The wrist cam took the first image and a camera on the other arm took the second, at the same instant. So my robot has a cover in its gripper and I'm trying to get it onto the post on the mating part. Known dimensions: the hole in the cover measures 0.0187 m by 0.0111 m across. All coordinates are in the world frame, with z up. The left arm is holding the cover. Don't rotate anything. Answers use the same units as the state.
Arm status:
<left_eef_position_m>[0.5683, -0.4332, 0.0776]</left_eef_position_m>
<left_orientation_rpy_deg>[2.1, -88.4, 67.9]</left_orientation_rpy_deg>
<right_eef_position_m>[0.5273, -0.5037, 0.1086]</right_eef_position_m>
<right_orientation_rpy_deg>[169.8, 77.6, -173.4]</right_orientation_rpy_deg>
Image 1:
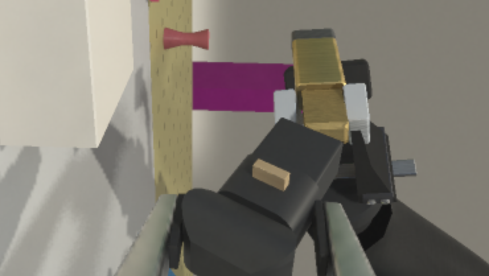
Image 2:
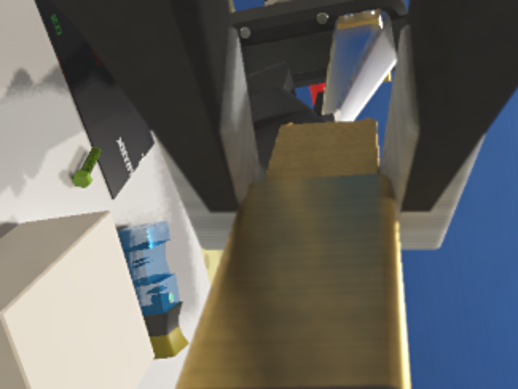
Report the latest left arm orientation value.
[2.1, -88.4, 67.9]
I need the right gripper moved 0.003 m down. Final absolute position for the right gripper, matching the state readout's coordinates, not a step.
[0.5273, -0.5037, 0.1056]
